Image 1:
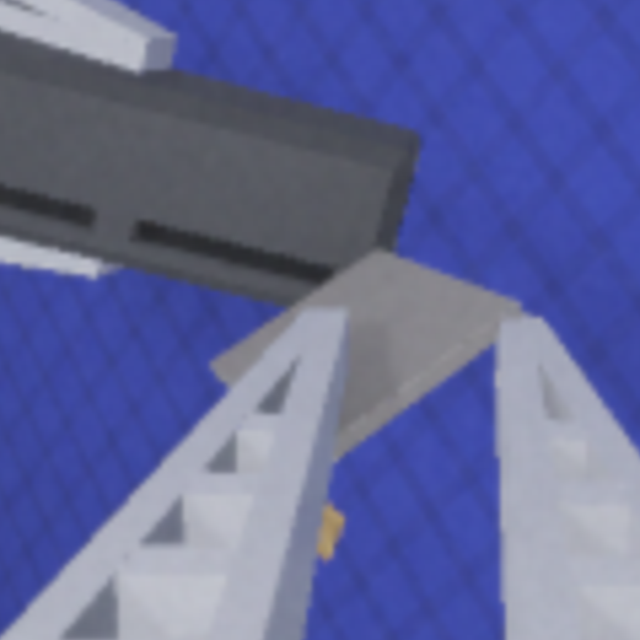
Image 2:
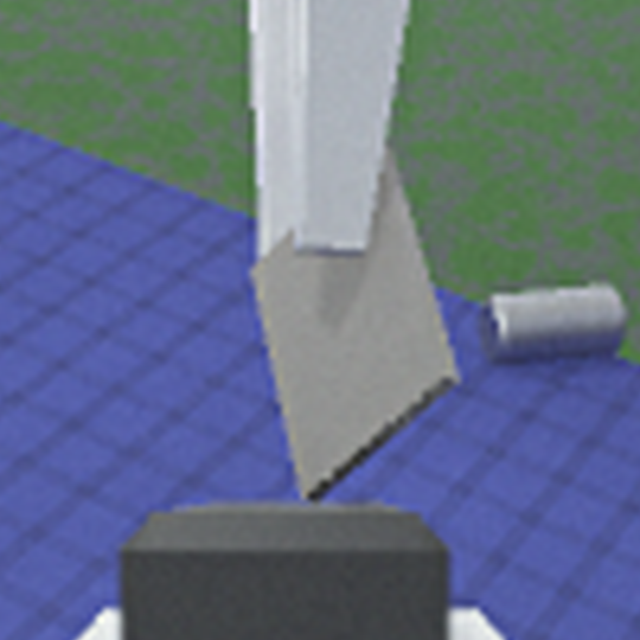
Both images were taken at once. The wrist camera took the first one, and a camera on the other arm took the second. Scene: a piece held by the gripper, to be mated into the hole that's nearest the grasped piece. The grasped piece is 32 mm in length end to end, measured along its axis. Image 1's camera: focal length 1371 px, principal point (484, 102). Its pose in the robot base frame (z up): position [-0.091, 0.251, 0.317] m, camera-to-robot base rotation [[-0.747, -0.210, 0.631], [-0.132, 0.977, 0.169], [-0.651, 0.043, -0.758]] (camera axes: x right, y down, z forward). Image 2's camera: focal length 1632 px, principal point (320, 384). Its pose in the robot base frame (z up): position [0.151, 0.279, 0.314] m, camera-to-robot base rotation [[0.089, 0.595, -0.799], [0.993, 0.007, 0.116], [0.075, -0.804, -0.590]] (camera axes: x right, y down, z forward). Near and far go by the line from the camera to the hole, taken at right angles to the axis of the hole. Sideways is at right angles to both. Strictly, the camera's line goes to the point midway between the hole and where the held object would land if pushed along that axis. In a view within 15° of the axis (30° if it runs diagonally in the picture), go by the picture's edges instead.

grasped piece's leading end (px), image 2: (378, 443)
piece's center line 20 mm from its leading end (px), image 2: (339, 291)
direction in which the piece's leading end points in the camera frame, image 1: [-0.51, -0.08, 0.85]

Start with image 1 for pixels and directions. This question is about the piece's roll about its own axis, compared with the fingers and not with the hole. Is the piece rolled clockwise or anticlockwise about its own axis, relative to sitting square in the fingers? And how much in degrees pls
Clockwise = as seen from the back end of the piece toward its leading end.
anticlockwise, 29.4°
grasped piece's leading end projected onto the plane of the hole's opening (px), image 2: (378, 504)
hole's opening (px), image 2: (354, 505)
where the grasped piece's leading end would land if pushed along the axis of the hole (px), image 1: (307, 295)
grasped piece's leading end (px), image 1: (299, 311)
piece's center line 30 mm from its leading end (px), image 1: (420, 374)
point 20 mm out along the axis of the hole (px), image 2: (354, 299)

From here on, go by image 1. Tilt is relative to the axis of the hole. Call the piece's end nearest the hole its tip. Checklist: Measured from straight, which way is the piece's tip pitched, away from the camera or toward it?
The tip is pitched 21.3° away from the camera.

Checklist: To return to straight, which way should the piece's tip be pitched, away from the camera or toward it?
The tip should be pitched 21.3° toward the camera.
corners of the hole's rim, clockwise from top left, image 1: (137, 221), (333, 270), (328, 288), (133, 240)

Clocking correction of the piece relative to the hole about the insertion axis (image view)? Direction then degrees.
CW 40.2 deg

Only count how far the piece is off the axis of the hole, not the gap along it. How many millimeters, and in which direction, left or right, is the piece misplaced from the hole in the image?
10 mm, right

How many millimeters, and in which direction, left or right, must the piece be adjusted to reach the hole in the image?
10 mm, left
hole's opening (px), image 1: (233, 255)

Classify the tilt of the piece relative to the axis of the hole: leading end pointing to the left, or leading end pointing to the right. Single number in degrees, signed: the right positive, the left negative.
-24.9

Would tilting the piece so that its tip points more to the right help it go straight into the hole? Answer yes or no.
yes
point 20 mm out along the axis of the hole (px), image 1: (196, 307)
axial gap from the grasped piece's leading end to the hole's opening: 6 mm
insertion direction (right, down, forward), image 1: [0.02, -0.17, 0.99]
